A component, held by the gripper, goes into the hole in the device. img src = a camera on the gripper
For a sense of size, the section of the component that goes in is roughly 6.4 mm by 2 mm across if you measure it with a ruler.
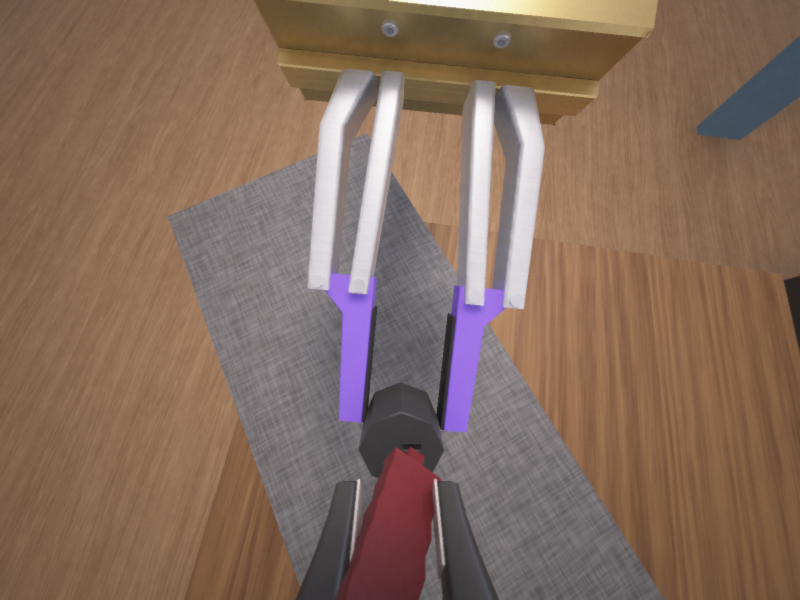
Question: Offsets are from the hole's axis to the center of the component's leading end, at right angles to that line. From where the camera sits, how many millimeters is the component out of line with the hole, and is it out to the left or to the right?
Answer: 1 mm, to the right

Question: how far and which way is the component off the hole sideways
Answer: 1 mm right

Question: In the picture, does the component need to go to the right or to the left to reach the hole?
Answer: It needs to go to the left.

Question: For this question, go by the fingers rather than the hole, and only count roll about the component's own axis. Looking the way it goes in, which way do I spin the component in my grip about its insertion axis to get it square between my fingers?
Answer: Counterclockwise

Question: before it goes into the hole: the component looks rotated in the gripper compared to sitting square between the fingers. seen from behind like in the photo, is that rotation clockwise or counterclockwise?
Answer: clockwise

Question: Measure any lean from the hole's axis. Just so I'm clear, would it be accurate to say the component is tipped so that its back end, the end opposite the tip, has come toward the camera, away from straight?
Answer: No

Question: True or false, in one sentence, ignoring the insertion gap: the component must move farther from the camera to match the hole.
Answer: True, it must move farther from the camera.

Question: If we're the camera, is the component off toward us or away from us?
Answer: toward us

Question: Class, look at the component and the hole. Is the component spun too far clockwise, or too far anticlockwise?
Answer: clockwise

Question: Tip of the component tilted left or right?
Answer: Right

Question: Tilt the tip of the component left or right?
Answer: Left
